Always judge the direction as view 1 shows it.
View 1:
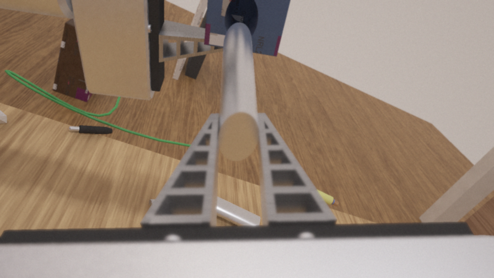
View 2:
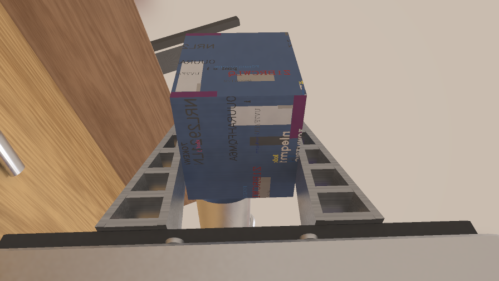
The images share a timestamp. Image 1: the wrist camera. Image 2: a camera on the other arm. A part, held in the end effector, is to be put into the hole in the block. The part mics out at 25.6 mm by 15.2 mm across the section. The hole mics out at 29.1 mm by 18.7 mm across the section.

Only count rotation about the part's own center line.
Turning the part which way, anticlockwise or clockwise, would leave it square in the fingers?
Anticlockwise
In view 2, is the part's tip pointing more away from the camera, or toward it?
Toward
